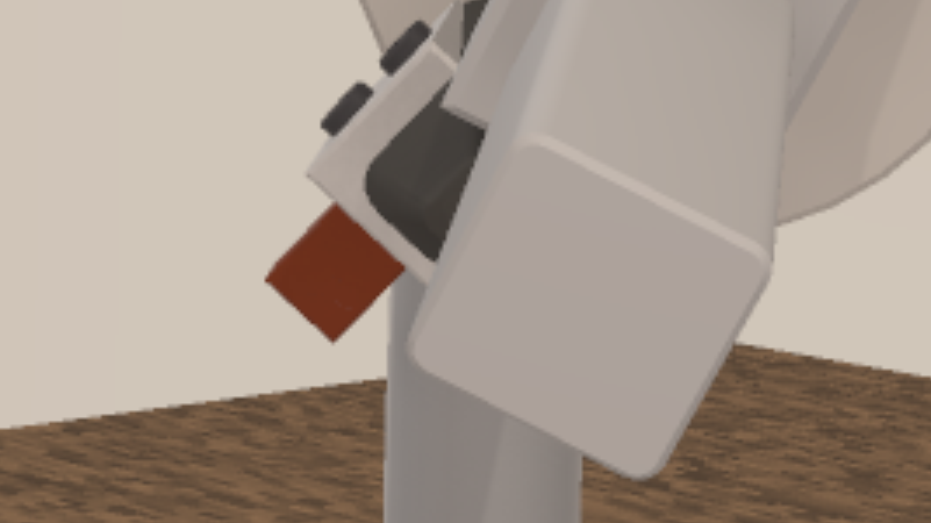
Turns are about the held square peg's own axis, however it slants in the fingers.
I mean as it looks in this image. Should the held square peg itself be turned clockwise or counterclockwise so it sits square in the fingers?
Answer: clockwise

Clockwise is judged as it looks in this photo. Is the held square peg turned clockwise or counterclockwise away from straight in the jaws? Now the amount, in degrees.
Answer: counterclockwise, 16°
